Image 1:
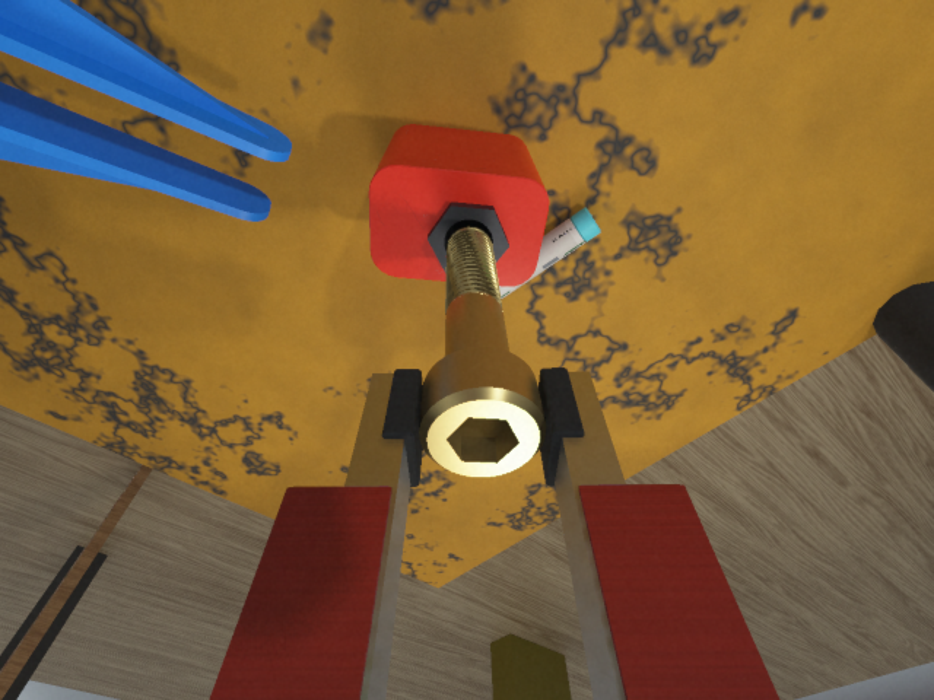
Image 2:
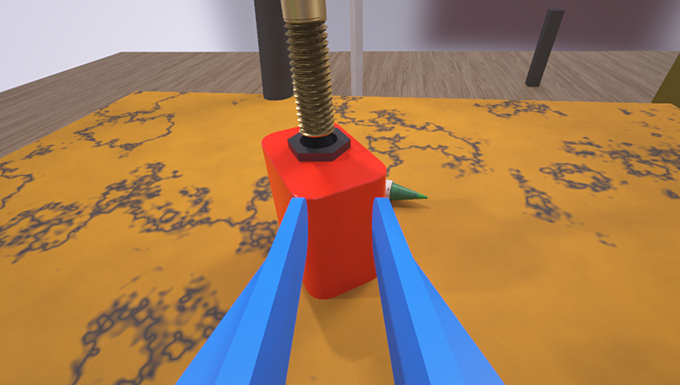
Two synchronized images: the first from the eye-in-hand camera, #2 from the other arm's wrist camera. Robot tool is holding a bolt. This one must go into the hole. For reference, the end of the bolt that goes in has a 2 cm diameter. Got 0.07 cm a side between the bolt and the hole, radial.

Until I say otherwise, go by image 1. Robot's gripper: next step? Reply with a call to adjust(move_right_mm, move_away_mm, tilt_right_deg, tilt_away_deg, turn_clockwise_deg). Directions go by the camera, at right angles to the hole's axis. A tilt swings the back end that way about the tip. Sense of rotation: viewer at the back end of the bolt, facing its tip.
adjust(-0.3, 0.2, -1, 0, 0)
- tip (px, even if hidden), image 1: (469, 248)
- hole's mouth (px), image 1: (468, 243)
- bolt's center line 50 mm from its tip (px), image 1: (474, 310)
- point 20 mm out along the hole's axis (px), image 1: (469, 263)
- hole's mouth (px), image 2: (318, 139)
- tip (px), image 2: (317, 130)
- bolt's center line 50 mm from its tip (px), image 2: (306, 28)
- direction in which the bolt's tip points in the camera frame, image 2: [0.05, 0.80, 0.59]
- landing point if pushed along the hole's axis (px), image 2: (318, 139)
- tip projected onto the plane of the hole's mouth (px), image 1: (469, 242)
